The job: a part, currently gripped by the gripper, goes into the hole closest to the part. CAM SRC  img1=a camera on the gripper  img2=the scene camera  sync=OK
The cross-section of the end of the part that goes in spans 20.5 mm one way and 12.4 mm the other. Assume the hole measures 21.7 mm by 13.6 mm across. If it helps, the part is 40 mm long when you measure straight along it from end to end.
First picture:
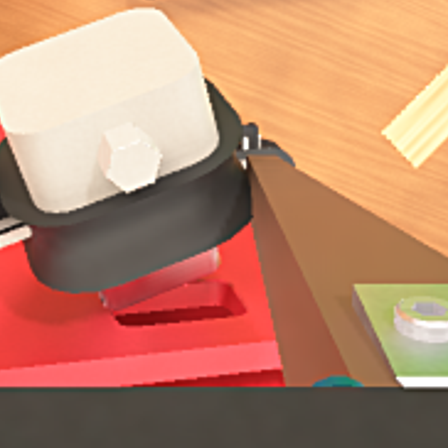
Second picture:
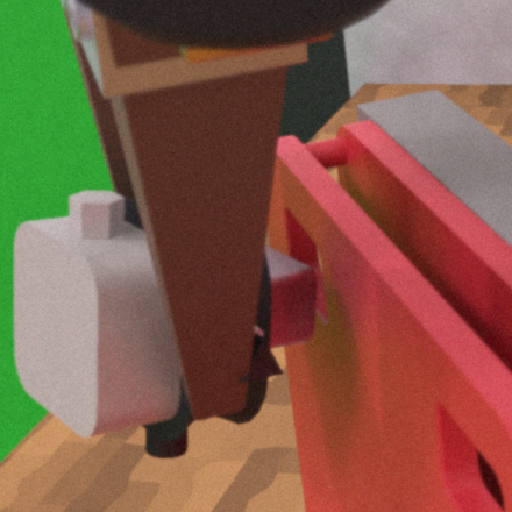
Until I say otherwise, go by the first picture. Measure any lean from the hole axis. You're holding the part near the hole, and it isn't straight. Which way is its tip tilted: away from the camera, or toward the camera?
away

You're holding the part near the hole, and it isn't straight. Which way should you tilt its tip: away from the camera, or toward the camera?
toward

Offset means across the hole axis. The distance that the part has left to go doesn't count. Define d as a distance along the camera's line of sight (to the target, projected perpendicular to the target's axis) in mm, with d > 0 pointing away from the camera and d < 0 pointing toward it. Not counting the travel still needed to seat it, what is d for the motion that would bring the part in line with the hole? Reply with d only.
-1

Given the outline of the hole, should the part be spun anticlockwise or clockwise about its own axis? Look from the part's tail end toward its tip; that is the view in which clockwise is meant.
clockwise

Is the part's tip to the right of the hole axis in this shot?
no

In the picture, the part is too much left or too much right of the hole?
Too much left

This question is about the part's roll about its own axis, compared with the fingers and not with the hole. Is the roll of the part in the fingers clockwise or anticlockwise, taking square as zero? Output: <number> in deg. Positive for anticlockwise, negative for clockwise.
+16

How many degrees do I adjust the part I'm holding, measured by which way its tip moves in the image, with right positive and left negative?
-14°

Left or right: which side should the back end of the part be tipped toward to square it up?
Right

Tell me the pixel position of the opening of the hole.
(176, 301)

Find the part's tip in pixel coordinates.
(156, 271)

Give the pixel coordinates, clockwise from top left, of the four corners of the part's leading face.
(93, 272), (199, 231), (222, 269), (110, 314)

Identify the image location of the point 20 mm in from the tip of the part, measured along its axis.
(124, 175)

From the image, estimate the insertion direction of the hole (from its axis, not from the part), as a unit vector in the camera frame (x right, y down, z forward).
[0.00, 0.94, 0.34]

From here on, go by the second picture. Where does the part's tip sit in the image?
(282, 288)

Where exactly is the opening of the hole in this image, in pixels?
(305, 264)

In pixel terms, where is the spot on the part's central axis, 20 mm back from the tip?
(173, 307)

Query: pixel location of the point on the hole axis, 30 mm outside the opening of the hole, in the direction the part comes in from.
(124, 304)

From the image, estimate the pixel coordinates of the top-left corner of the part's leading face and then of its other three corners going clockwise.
(251, 238), (317, 270), (314, 341), (249, 305)

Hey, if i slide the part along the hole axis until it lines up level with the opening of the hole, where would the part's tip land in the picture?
(311, 282)

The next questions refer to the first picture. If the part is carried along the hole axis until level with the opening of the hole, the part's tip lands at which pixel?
(156, 297)
